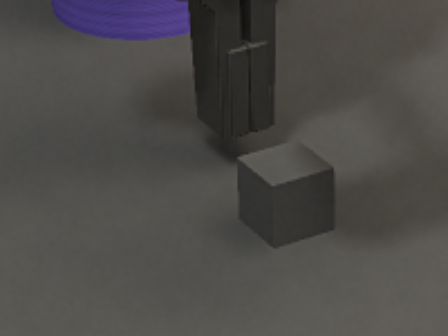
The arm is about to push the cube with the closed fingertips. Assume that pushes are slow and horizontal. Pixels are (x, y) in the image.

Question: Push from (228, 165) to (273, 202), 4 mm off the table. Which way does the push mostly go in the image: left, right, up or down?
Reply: right

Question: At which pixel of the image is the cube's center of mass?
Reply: (285, 193)

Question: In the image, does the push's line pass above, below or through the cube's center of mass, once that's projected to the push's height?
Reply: Through it

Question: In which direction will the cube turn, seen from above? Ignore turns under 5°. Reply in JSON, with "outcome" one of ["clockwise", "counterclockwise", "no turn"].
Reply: {"outcome": "no turn"}
